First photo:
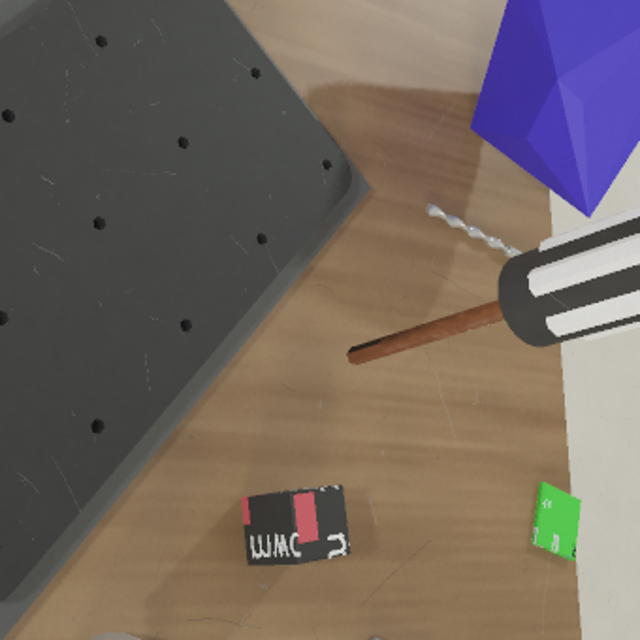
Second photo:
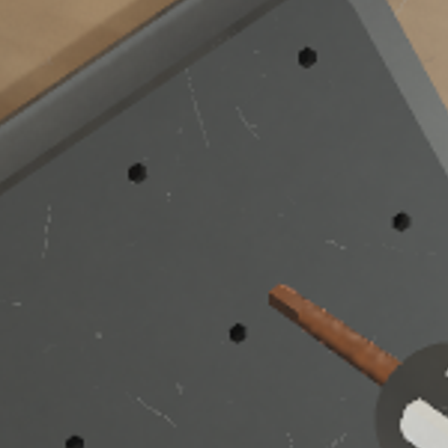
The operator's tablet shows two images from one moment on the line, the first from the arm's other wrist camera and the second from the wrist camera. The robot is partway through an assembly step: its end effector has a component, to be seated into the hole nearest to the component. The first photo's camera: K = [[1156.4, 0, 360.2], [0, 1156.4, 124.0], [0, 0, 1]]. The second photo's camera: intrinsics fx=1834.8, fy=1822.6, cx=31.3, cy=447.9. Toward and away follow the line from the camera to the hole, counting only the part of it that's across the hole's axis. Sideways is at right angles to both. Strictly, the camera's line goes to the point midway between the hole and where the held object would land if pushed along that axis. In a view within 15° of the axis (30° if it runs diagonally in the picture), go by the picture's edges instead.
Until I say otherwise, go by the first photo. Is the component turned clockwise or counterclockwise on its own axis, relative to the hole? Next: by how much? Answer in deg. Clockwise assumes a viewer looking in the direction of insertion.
Unclear from this view: somewhere between 27 degrees clockwise and 7 degrees counterclockwise. I'd look again from closer, or from another side.
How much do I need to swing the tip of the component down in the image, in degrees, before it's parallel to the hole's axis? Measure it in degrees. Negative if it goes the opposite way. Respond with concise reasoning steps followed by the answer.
Tip at (353, 356)
50 mm back along its center line: (562, 290)
If it were straight, that would be at (575, 307)
The difference has a component of 18.4 px up in the image
At about 7.19 px/mm, that's 18.4 / 7.19 = 2.6 mm
Its back end leans asin(2.6 / 50) = 3° that way, so its tip points down in the image
Answer: -3
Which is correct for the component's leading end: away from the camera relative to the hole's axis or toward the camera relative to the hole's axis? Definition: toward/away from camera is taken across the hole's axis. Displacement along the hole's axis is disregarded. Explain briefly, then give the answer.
The first photo: tip at (353, 356), hole at (97, 426)
The second photo: tip at (279, 296), hole at (137, 173)
Let g be the gap along the axis, d the offset away from the first photo's camera, and s the offset downward in the first photo
s ≈ -2.9 mm
In the first photo it looks 44.0 mm out along the axis: 0.46 g + 0.89 d + 0.01 s = 44.0
In the second photo it looks 21.6 mm out along the axis: 0.28 g - 0.85 d - 0.44 s = 21.6
Solving: g = 86.7 mm, d = 4.7 mm
Answer: away
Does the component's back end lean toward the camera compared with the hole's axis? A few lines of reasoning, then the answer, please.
Tip at (353, 356)
50 mm back along its center line: (562, 290)
If it were straight, that would be at (575, 307)
The difference has a component of 8.6 px toward the camera
At about 4.5 px/mm, that's 8.6 / 4.5 = 1.9 mm
Its back end leans asin(1.9 / 50) = 2° that way, so its tip points away from the camera
Answer: yes
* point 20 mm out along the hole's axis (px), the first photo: (142, 417)
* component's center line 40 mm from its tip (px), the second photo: (423, 397)
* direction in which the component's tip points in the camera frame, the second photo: [-0.23, -0.33, 0.92]
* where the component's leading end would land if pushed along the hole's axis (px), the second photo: (110, 190)
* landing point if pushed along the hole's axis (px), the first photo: (113, 409)
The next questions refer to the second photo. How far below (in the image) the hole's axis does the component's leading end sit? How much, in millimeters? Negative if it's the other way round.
4.6
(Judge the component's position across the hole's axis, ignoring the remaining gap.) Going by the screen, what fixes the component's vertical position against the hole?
Bring it higher
